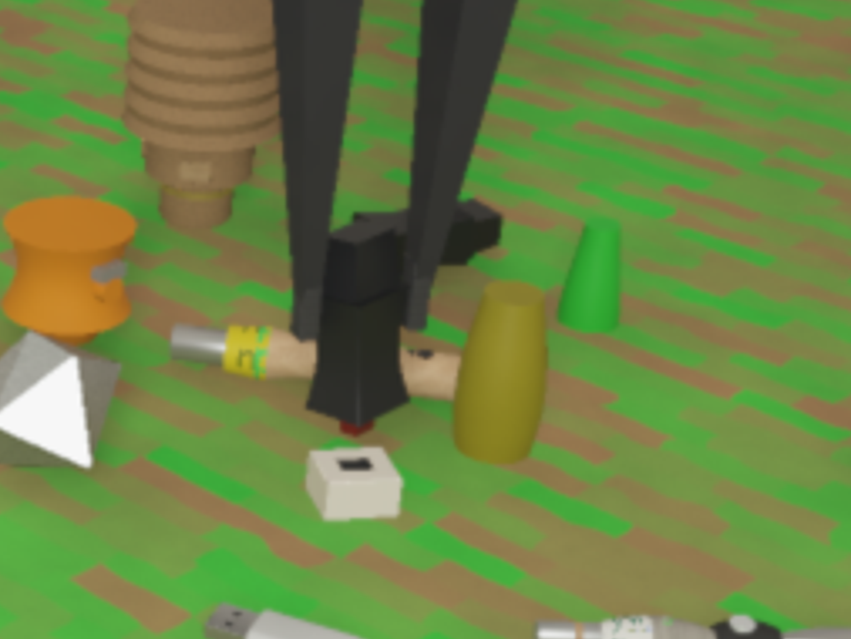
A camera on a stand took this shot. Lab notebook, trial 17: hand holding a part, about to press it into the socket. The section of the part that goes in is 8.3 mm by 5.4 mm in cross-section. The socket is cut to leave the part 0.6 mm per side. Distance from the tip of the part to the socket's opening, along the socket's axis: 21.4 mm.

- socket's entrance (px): [355, 464]
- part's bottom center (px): [357, 430]
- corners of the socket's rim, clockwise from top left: [335, 459], [367, 457], [374, 469], [342, 471]
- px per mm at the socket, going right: 3.6
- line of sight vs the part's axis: 65°
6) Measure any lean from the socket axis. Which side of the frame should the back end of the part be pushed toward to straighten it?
Right
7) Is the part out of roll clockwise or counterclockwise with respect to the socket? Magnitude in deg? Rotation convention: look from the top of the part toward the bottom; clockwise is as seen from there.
Unclear from this view: somewhere between 16° counterclockwise and 67° counterclockwise. A closer look or another angle would help.
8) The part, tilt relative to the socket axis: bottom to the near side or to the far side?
near side
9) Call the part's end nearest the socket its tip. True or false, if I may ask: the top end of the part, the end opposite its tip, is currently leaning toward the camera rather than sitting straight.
False
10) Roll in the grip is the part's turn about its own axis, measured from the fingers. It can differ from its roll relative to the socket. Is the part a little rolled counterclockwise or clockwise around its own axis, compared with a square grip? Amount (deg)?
Can't tell exactly from this view: somewhere between 0° and 51° counterclockwise. I'd look again from closer, or from another side.
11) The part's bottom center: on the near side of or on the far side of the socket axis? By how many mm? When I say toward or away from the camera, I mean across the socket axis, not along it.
18 mm to the near side
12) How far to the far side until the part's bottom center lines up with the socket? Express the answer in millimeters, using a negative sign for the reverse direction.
18
